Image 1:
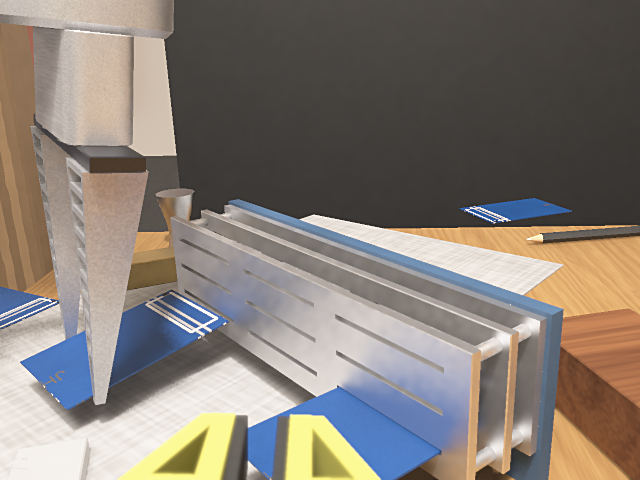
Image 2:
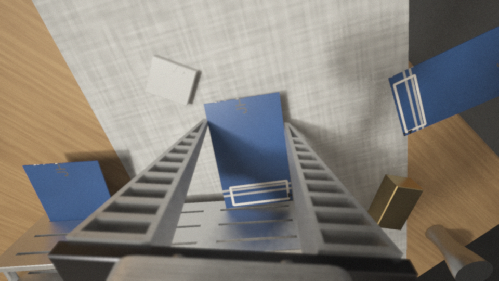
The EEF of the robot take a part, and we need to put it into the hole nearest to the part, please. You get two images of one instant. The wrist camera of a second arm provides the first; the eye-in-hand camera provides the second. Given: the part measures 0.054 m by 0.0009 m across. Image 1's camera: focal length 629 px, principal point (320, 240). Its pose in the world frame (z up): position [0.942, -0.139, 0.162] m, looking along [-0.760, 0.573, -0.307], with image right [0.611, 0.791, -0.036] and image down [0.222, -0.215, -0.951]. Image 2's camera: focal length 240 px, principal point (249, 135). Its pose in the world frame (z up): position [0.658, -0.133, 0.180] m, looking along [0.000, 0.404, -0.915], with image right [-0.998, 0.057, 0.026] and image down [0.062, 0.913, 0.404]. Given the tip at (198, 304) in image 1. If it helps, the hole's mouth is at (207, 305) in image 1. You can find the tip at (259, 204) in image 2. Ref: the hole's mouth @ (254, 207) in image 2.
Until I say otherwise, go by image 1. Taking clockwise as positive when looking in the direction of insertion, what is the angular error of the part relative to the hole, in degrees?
3.1°

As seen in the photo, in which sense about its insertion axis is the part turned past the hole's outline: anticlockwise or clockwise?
clockwise

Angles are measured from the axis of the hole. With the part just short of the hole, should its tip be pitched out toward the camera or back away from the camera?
Out toward the camera

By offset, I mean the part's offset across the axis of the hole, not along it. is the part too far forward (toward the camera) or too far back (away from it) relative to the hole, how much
too far back, 3.5 mm

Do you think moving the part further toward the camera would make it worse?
No

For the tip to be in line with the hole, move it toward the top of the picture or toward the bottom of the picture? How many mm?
Down, 1.5 mm

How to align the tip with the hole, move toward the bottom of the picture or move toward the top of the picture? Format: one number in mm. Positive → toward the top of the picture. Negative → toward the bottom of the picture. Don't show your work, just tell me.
-1.5

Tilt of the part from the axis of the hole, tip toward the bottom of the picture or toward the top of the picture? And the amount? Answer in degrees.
Up, 9.4°

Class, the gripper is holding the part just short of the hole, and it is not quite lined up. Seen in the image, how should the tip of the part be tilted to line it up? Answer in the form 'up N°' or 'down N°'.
down 9.4°

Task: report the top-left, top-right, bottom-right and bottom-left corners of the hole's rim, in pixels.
(184, 288), (233, 319), (233, 323), (184, 292)

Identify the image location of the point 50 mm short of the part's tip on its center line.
(114, 347)

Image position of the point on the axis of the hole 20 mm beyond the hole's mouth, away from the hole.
(172, 315)

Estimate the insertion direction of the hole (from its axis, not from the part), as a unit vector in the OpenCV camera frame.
[0.79, -0.22, 0.57]

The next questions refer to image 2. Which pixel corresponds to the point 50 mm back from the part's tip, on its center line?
(249, 146)

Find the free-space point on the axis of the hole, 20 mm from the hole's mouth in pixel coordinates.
(253, 187)

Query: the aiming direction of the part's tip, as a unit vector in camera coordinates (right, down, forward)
[0.16, 0.95, 0.28]

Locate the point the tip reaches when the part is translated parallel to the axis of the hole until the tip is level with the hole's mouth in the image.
(259, 207)

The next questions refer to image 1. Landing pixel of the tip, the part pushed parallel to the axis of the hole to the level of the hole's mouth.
(204, 303)

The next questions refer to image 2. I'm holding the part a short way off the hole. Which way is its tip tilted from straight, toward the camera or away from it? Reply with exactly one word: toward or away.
toward

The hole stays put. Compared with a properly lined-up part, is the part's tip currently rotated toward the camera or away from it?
The tip is rotated 7.6° toward the camera.
